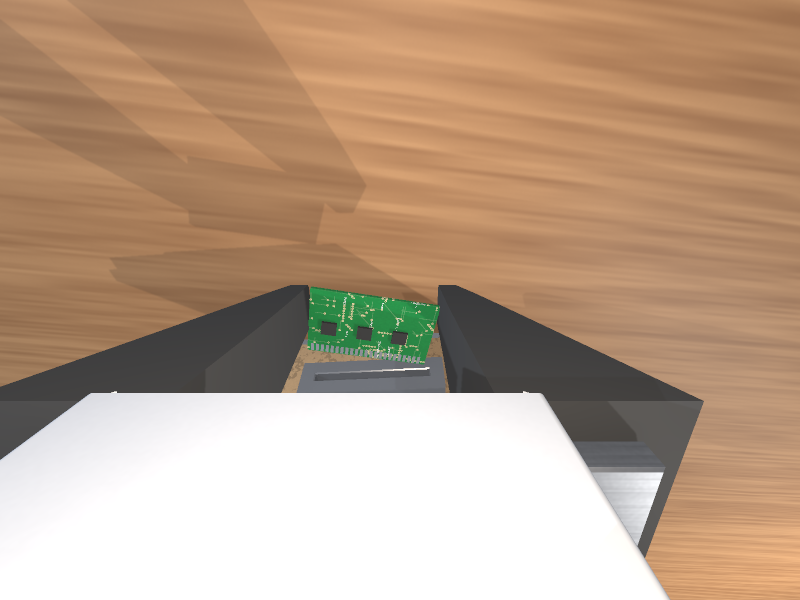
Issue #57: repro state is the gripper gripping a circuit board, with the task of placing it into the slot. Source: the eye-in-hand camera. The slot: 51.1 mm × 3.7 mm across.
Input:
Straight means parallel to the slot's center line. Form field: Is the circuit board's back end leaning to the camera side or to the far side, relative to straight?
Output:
The back end leans 3° to the far side.
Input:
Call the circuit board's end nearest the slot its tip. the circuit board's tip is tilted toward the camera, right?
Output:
yes
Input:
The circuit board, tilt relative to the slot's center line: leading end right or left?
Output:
left
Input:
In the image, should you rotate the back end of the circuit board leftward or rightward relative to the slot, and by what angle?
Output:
Leftward, 15°
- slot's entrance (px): (371, 374)
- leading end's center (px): (366, 356)
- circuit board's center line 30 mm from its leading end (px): (376, 296)
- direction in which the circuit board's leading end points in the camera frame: [-0.18, 0.83, 0.54]
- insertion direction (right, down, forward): [0.07, 0.77, 0.63]
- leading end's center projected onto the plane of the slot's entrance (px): (370, 376)
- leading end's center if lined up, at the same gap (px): (367, 354)
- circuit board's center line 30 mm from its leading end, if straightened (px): (356, 300)
